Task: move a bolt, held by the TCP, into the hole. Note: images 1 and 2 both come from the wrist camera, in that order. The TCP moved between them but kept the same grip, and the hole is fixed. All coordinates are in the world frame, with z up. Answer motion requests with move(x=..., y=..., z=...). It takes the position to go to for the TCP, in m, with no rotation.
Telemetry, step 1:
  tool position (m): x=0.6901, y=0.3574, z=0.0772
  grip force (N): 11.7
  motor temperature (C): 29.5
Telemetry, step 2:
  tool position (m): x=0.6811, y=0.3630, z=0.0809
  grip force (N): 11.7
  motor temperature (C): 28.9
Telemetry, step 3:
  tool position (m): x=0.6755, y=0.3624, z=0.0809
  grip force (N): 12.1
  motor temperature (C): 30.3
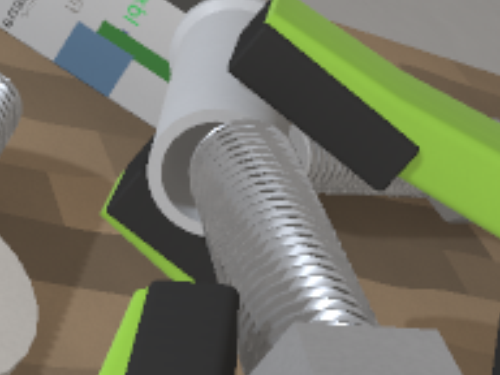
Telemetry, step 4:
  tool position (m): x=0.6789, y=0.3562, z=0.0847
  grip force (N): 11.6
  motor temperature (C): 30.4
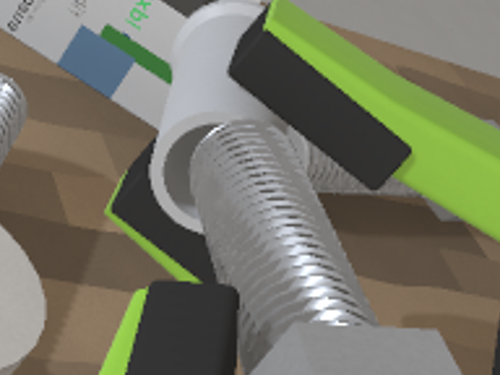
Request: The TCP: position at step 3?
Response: x=0.6755, y=0.3624, z=0.0809
